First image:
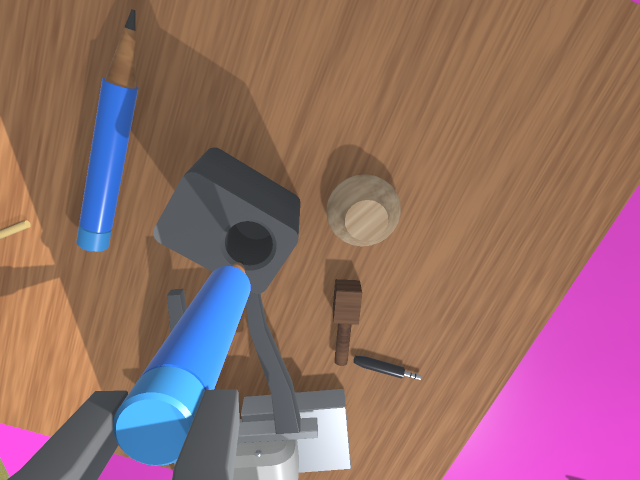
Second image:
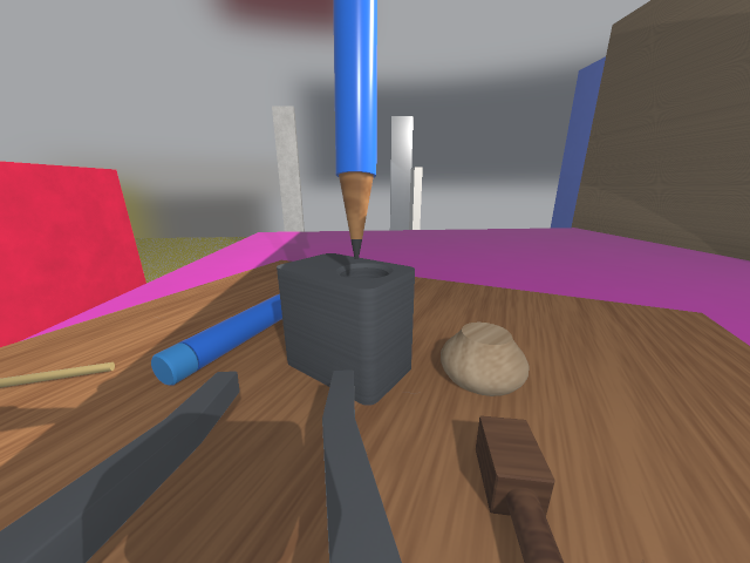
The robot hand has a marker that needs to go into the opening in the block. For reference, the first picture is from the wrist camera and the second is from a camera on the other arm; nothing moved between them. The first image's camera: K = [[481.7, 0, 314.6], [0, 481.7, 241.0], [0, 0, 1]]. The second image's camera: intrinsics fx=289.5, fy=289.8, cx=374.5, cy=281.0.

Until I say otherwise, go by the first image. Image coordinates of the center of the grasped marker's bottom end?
x=241, y=262

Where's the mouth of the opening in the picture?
x=248, y=245

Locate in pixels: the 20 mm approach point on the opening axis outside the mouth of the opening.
x=243, y=262

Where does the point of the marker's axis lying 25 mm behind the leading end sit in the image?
x=233, y=278

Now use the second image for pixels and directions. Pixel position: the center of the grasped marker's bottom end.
x=356, y=259

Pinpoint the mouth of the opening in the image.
x=364, y=270

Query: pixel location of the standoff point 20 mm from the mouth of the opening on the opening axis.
x=363, y=229

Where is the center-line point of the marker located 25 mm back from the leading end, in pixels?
x=356, y=203

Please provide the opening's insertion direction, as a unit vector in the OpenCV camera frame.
[0.01, 0.95, 0.31]

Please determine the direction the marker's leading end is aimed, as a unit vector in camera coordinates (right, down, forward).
[0.00, 0.99, 0.15]

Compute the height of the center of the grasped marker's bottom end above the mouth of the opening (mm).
7

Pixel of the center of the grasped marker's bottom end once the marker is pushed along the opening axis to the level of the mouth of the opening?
x=357, y=273

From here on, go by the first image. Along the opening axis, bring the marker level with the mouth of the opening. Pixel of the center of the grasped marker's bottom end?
x=243, y=256

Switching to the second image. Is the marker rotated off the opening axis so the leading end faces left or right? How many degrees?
1 degree left

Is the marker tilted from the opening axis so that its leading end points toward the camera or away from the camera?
toward

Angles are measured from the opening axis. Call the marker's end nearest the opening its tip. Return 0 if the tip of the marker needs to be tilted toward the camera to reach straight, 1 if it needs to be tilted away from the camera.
1

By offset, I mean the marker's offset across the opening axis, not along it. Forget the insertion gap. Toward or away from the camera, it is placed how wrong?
Too much toward the camera

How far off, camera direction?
6 mm too close to the camera.
